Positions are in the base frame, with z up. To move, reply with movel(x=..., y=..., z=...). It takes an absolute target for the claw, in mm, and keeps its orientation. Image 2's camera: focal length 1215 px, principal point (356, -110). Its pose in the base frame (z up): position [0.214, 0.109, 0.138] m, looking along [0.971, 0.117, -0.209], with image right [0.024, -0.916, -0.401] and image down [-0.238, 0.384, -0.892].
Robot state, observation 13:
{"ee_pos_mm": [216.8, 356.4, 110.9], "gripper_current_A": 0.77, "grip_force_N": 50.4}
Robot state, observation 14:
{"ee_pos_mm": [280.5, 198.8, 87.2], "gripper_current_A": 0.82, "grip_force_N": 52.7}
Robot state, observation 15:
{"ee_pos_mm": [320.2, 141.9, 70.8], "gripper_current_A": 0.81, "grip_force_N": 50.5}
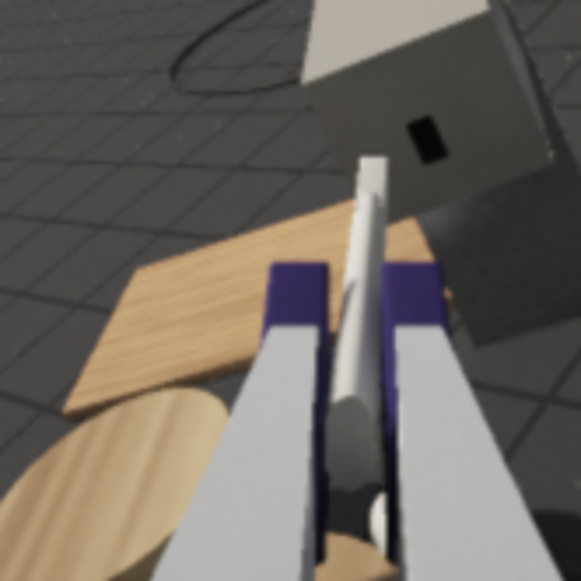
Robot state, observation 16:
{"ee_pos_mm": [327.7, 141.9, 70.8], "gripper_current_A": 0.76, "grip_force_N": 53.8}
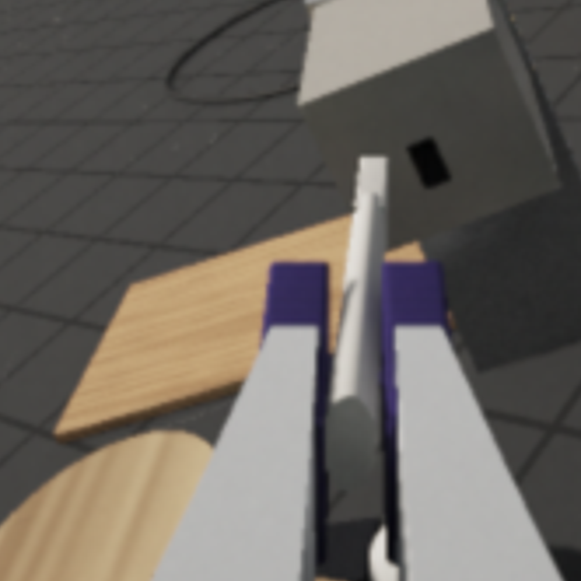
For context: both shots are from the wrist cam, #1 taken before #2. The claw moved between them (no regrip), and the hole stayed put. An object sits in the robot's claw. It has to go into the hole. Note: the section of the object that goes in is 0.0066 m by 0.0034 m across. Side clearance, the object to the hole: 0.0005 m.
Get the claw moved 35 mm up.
movel(x=327.7, y=141.9, z=105.8)
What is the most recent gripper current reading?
0.76 A
